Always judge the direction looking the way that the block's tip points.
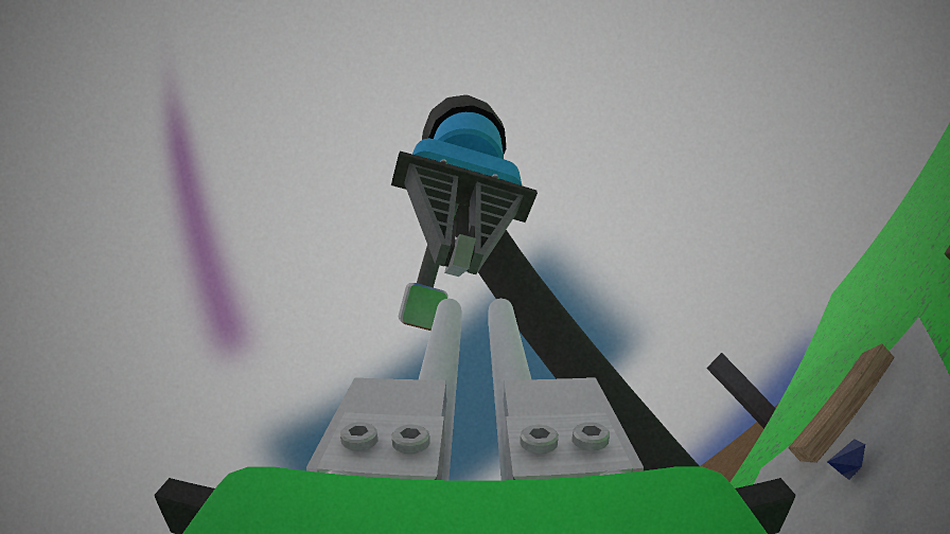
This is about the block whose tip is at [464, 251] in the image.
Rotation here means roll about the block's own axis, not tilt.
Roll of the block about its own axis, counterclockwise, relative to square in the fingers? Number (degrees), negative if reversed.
0.0
